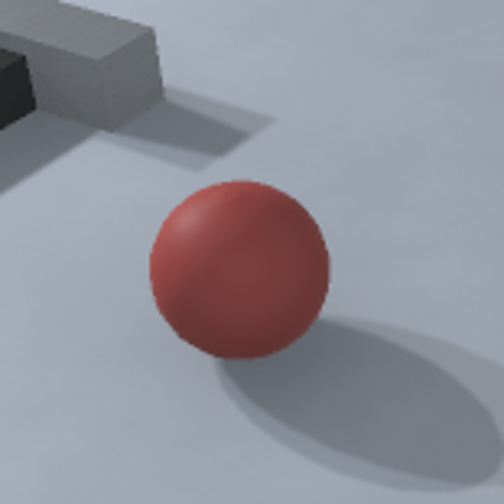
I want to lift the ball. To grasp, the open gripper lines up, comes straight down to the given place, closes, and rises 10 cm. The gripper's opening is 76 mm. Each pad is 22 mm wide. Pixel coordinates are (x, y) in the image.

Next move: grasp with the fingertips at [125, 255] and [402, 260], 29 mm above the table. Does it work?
Yes.
